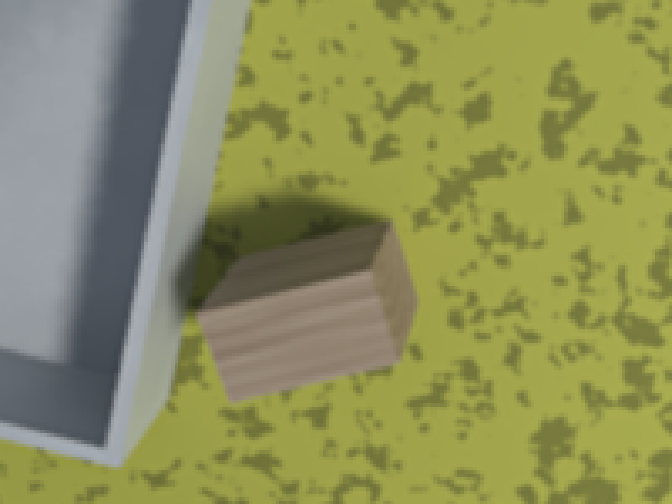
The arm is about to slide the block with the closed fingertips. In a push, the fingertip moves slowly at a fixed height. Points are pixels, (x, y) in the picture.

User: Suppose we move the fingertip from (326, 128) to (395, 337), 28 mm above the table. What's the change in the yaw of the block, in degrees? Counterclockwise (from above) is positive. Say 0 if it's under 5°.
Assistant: -60
